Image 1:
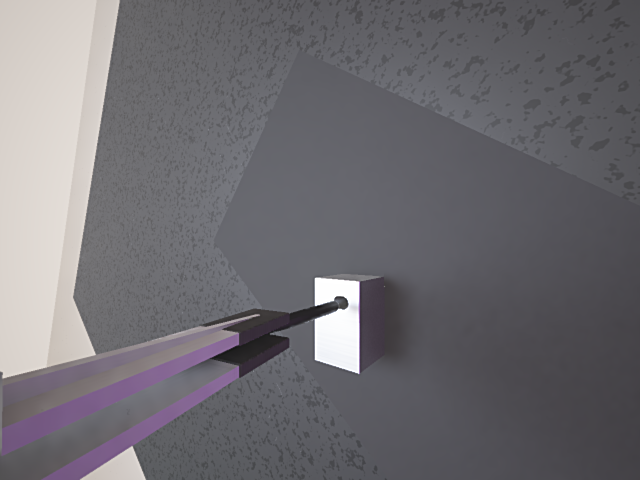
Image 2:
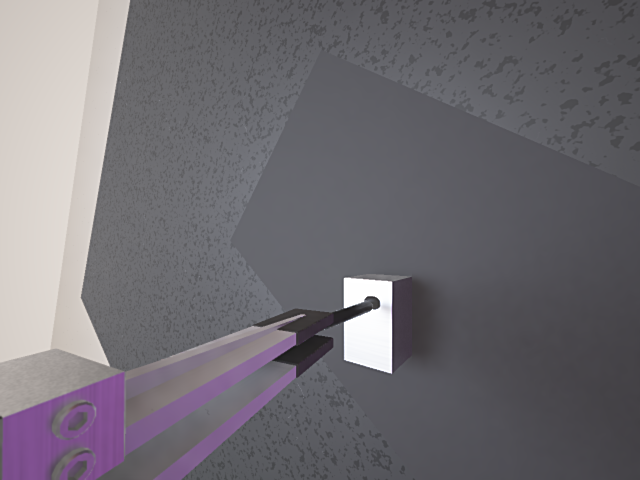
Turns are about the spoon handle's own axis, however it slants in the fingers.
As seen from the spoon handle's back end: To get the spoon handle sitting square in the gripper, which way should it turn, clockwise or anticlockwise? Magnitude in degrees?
26 degrees clockwise

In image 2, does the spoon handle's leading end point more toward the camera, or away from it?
Away

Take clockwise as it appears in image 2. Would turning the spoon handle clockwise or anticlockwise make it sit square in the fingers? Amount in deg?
26 degrees clockwise
